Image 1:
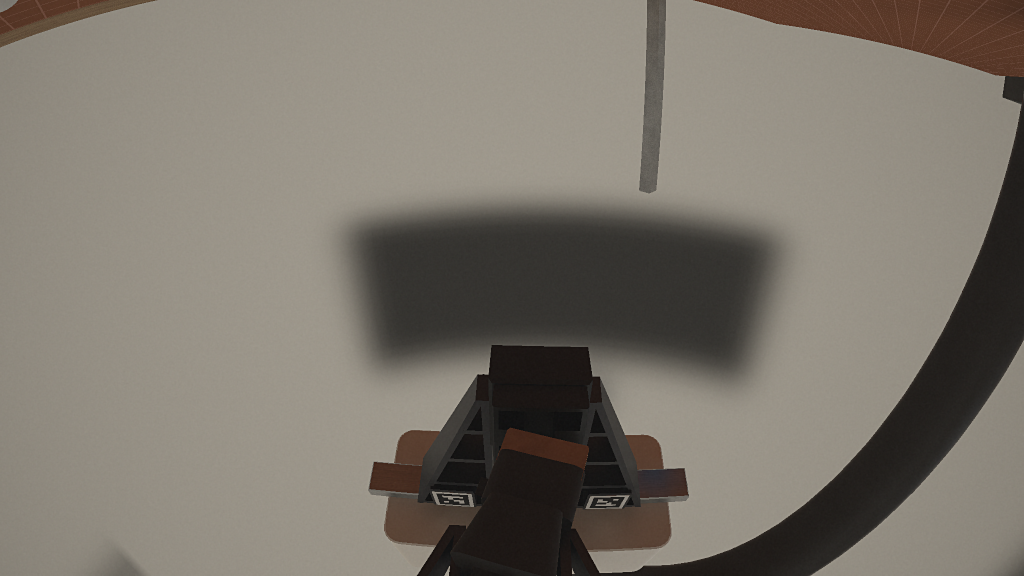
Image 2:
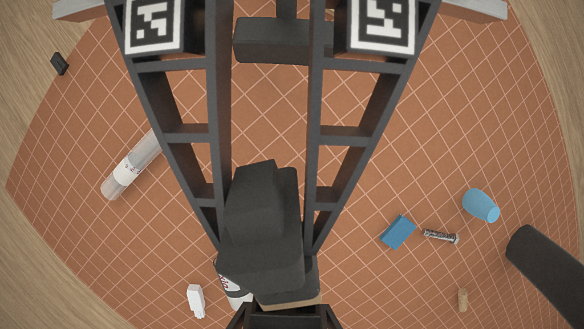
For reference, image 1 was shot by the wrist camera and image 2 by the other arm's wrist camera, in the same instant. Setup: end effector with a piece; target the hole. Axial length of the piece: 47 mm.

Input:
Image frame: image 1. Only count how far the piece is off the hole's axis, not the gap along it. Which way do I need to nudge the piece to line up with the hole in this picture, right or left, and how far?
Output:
Left, 2.3 mm
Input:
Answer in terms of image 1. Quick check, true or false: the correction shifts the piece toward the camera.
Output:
True
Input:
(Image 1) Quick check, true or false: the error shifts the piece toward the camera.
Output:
False
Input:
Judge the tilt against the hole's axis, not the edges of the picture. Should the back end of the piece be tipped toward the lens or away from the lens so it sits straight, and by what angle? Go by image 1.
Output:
Toward the lens, 11°
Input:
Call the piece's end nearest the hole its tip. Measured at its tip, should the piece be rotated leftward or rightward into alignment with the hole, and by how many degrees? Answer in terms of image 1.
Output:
Leftward, 16°
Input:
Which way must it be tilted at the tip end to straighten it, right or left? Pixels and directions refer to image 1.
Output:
left
